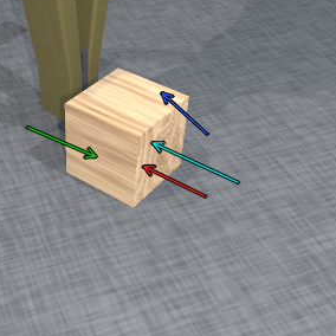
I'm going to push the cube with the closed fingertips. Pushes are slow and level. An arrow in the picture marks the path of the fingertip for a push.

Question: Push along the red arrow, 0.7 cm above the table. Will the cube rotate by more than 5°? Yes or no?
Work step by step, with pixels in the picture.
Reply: The push goes from (205, 196) to (144, 166).
In the picture, it goes mostly left.
The center of mass is at (125, 135). Projected to the push's height, it's at (124, 156).
The push's line passes through the center of mass.
Pushing left, through the center of mass, slides it with almost no turn.
Answer: No
